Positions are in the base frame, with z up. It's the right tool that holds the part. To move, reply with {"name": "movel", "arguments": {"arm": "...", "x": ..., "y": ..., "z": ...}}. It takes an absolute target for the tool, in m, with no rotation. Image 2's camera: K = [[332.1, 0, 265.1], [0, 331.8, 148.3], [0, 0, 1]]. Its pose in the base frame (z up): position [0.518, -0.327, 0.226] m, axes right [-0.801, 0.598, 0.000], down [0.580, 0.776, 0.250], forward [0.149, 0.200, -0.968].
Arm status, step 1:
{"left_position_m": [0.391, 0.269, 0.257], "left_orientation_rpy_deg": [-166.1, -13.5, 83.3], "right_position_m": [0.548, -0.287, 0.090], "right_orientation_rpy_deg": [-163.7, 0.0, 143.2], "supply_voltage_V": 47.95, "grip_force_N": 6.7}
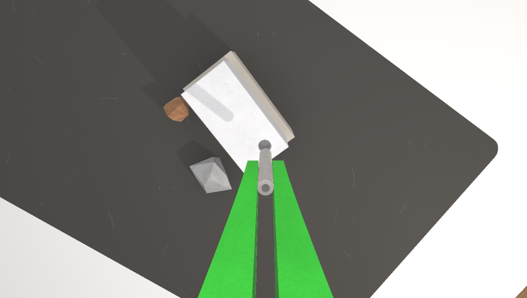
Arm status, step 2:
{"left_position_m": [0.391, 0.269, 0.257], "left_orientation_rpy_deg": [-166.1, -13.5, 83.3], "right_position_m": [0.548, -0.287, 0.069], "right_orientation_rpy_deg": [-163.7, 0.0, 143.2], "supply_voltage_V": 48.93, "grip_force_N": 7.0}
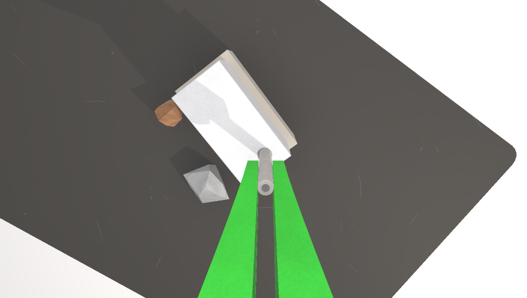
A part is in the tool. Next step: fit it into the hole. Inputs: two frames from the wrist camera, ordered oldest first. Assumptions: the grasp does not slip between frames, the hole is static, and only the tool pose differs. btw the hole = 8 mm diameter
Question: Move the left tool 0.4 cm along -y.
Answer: {"name": "movel", "arguments": {"arm": "left", "x": 0.391, "y": 0.265, "z": 0.257}}

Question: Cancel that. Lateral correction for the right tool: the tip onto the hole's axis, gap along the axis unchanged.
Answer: {"name": "movel", "arguments": {"arm": "right", "x": 0.549, "y": -0.287, "z": 0.069}}
